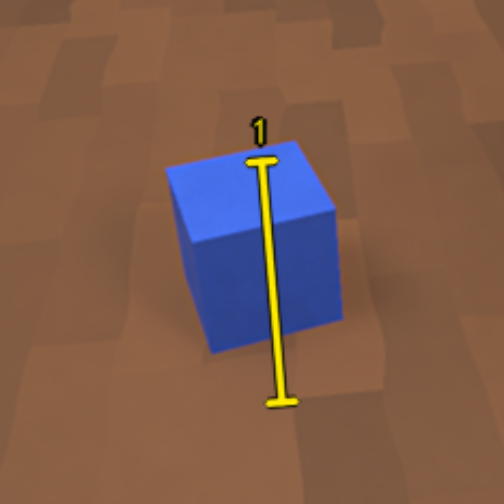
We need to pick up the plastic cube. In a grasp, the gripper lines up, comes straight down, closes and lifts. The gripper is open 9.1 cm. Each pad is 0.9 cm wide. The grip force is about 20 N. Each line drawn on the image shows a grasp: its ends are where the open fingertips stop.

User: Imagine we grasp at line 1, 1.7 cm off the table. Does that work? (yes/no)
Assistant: yes
